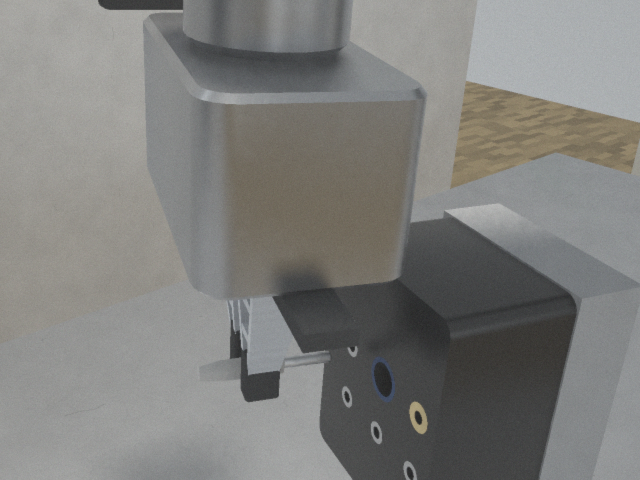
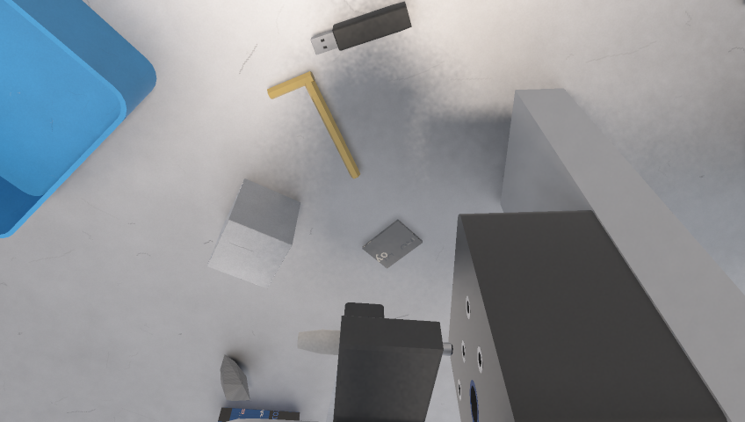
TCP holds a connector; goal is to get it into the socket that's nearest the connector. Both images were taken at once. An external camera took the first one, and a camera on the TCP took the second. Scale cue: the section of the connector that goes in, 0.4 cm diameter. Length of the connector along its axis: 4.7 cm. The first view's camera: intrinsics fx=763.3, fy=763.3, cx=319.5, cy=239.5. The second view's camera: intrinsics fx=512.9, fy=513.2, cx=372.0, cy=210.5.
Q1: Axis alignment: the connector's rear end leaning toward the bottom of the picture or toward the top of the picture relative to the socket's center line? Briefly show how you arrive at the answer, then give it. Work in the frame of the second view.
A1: Leading end at (452, 349)
30 mm back along its center line: (353, 343)
If it were straight, that would be at (353, 352)
The difference has a component of 8.5 px toward the top of the picture
At about 3.41 px/mm, that's 8.5 / 3.41 = 2.5 mm
Its rear end leans asin(2.5 / 30) = 5° that way, so its leading end points toward the bottom of the picture
Final answer: Up
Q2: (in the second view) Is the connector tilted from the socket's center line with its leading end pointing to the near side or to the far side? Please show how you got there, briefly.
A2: If it were straight, the connector would be seen about 83° from end-on
It's seen about 78° from end-on
Its rear end leans 83 - 78 = 5° to the near side, so its leading end points to the far side
Final answer: Far side
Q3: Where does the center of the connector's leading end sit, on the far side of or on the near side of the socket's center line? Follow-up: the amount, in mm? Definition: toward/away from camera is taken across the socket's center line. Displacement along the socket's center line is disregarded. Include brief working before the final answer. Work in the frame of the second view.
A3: The second view: leading end at (452, 349), socket at (479, 359)
The first view: leading end at (330, 356), socket at (352, 346)
Let g be the gap along the axis, d the offset away from the second view's camera, and s the offset downward in the second view
s ≈ -3.1 mm
In the second view it looks 8.1 mm out along the axis: 0.98 g + 0.18 d = 8.1
In the first view it looks 2.0 mm across the axis (down is positive): 0.97 d - 0.25 s = 2.0
Solving: g = 8.0 mm, d = 1.3 mm
Final answer: 1.3 mm to the far side
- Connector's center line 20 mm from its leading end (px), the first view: (275, 363)
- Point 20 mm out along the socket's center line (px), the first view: (301, 356)
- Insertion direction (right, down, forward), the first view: [0.90, -0.12, 0.42]
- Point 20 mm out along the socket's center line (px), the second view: (413, 361)
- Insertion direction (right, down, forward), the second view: [1.00, -0.03, -0.01]
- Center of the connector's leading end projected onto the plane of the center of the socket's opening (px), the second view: (478, 348)
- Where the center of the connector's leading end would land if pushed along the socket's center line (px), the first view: (350, 352)
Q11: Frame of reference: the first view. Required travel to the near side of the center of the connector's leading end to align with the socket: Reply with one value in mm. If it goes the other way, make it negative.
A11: 2.7
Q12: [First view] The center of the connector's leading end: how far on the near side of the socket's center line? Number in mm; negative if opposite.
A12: -2.7
